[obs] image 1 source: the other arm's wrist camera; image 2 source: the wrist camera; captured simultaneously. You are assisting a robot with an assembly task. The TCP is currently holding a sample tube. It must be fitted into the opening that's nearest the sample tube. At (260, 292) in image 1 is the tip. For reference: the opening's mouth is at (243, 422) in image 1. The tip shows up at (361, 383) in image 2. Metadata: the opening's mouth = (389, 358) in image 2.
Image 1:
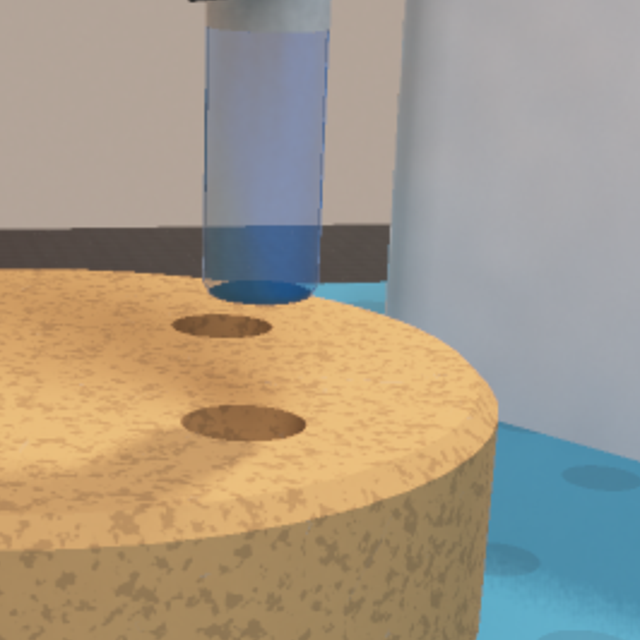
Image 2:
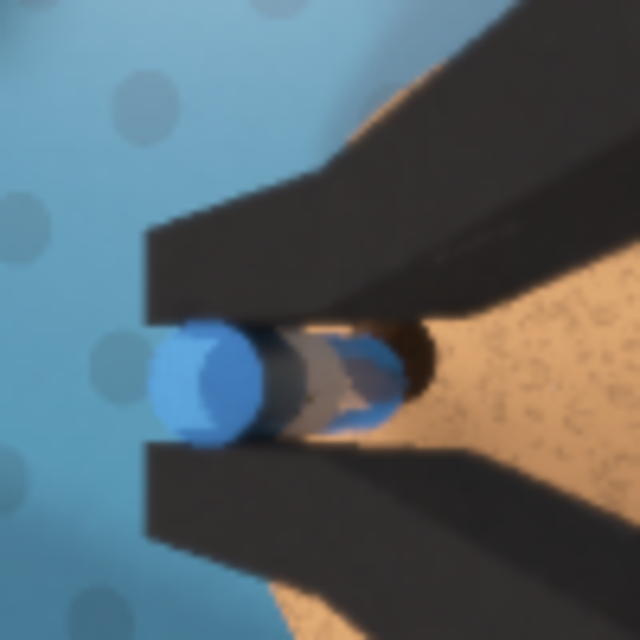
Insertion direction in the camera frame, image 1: [-0.03, 0.93, 0.37]
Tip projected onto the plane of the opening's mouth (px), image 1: (255, 415)
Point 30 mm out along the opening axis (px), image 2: (303, 361)
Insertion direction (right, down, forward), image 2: [0.34, -0.02, 0.94]
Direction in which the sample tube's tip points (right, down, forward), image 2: [0.35, 0.00, 0.94]
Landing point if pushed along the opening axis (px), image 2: (389, 381)
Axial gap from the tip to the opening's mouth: 11.0 mm
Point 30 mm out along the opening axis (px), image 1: (255, 63)
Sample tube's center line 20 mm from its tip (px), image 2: (299, 383)
